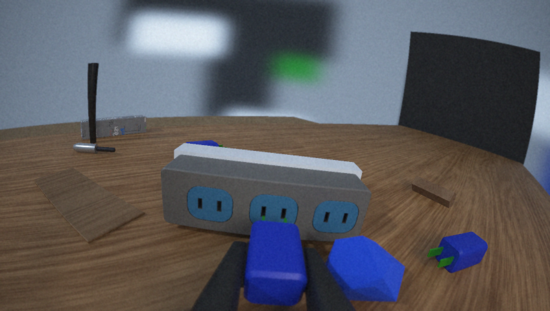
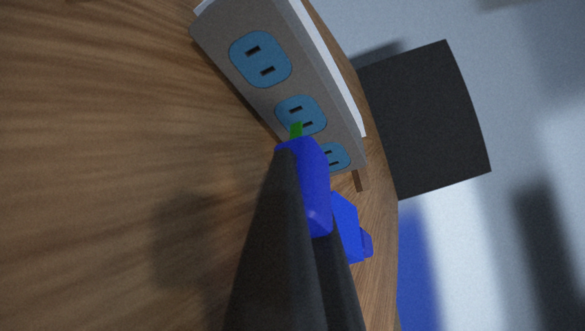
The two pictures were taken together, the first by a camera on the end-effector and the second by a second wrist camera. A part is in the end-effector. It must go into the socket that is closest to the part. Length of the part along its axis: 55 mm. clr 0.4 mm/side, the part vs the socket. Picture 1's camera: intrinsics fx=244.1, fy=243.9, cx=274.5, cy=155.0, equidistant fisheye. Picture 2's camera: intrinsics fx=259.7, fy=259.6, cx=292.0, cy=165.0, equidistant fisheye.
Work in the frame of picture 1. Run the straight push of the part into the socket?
Yes. It's lined up and straight, so guide it straight in.
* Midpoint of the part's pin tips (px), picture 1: [273, 221]
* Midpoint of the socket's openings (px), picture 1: [273, 212]
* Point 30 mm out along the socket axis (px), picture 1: [273, 240]
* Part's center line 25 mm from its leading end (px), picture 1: [274, 247]
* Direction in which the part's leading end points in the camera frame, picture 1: [-0.01, -0.30, 0.96]
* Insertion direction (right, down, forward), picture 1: [-0.01, -0.28, 0.96]
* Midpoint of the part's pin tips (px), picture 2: [301, 130]
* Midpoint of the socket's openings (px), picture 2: [301, 117]
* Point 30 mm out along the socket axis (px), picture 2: [301, 159]
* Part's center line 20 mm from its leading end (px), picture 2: [301, 160]
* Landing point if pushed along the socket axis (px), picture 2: [301, 117]
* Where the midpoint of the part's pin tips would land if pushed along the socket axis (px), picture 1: [273, 212]

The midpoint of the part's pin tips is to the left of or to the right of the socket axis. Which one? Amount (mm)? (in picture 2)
0.3 mm right
